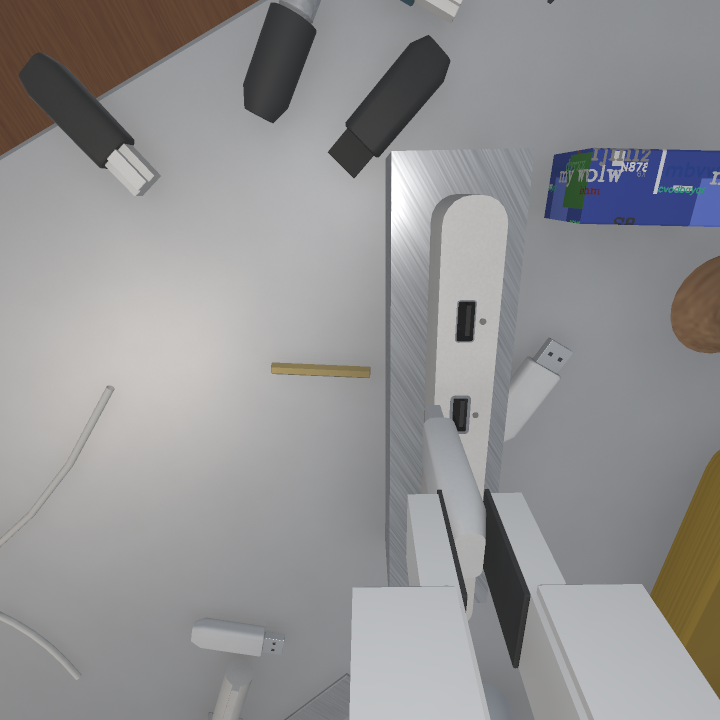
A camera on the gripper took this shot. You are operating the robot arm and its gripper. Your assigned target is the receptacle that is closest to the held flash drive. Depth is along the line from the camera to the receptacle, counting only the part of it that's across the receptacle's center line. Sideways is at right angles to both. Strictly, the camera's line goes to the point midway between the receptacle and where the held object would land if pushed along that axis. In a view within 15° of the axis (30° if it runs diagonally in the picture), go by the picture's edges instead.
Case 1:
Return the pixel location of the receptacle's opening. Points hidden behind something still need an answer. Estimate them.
(459, 415)
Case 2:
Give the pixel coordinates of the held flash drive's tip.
(431, 421)
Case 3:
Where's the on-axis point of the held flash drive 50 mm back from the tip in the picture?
(465, 543)
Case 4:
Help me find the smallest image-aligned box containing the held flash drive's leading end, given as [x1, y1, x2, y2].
[424, 404, 440, 438]
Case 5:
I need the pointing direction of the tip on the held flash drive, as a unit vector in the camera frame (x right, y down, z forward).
[0.01, -0.39, 0.92]
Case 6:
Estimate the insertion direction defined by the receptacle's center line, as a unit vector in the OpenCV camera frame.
[0.01, -0.35, 0.94]
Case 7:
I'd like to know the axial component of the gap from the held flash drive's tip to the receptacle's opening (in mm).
9.2 mm
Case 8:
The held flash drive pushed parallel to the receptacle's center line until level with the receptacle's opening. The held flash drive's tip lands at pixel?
(428, 408)
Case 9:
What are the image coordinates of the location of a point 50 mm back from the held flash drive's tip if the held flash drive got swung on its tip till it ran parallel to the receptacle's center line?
(466, 536)
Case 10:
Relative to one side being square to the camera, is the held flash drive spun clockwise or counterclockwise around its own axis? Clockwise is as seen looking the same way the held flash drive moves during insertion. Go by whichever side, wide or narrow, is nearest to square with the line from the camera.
clockwise
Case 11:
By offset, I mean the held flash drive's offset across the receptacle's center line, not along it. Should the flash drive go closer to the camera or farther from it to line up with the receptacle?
Farther
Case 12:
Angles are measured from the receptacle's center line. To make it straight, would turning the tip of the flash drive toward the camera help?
No
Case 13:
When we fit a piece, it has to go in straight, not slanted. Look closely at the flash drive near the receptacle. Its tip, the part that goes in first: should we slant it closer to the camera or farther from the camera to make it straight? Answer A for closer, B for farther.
B
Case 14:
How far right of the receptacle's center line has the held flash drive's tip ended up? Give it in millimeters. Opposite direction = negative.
-9.0
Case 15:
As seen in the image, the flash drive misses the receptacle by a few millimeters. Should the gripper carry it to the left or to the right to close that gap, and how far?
To the right, 9.0 mm
